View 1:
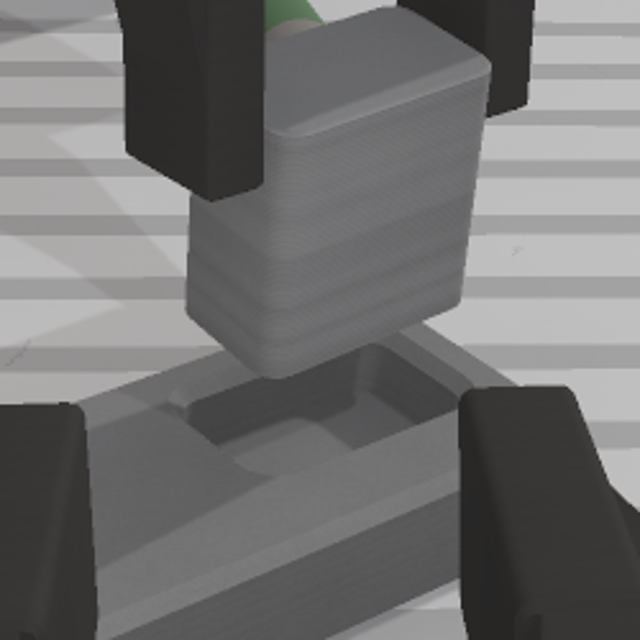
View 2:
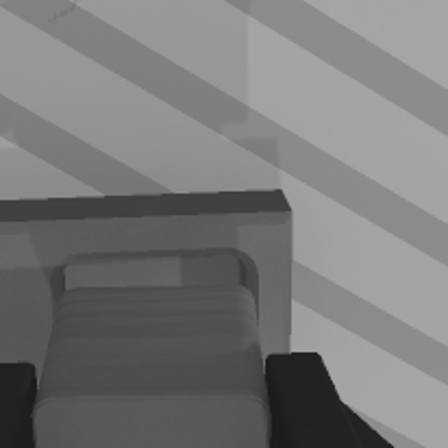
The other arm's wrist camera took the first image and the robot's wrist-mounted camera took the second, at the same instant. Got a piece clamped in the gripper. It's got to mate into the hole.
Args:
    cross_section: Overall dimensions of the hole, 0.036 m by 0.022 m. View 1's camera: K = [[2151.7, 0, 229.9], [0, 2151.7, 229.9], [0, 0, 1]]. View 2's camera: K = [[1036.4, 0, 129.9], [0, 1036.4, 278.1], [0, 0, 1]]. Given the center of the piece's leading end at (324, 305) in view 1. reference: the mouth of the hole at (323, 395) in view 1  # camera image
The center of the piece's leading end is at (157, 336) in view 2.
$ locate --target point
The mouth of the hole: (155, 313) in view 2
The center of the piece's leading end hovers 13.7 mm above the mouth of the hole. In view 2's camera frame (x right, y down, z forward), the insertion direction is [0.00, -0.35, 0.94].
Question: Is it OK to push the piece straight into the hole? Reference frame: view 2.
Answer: No. Swing the piece's rear end 3° right and 5° closer to the camera, pivoting on its leading end. Move the piece 1 mm farther from the camera. Then guide it straight in.
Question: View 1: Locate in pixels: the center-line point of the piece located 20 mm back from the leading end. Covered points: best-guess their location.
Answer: (335, 181)
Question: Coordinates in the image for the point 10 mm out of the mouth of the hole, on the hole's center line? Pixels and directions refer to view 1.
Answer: (327, 333)
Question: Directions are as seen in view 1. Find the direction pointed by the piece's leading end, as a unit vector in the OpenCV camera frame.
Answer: [-0.05, 0.83, 0.55]
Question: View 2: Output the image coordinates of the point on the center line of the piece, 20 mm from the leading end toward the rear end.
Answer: (154, 395)
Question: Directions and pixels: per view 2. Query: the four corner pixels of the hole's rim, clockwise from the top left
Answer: (59, 263), (248, 256), (248, 361), (66, 368)
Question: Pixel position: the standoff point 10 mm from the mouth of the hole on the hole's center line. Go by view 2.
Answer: (156, 334)
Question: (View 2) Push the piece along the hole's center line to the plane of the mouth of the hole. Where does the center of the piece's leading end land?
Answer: (155, 308)
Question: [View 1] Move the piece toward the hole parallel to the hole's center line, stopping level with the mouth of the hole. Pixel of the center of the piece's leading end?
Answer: (318, 391)
